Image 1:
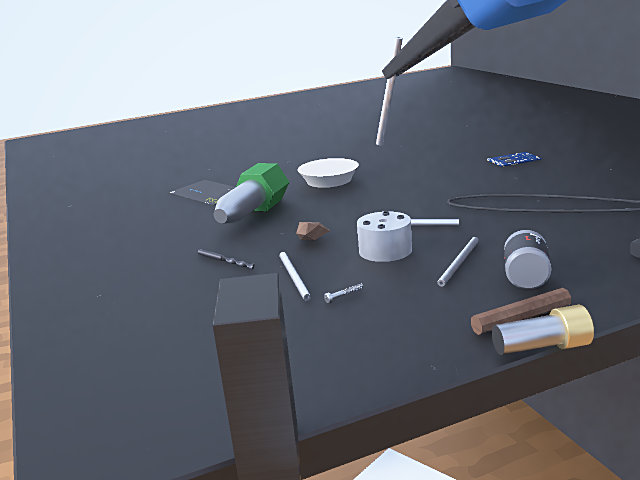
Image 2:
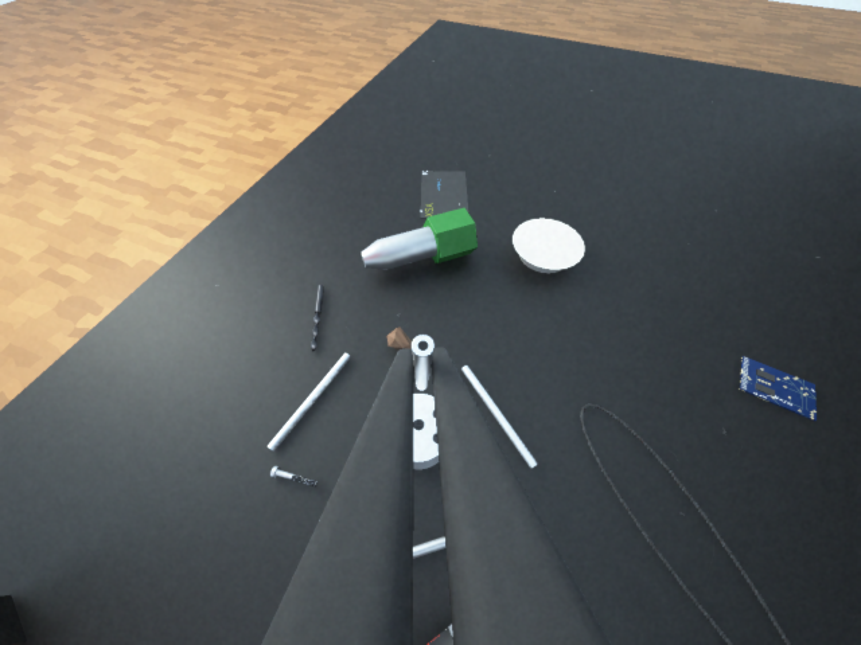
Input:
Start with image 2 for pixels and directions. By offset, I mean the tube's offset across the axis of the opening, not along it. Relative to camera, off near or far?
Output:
Far

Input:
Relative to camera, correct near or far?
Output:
Near

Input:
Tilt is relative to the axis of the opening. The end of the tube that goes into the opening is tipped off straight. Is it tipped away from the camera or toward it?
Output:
away

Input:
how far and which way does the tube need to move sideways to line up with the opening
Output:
3.4 mm left
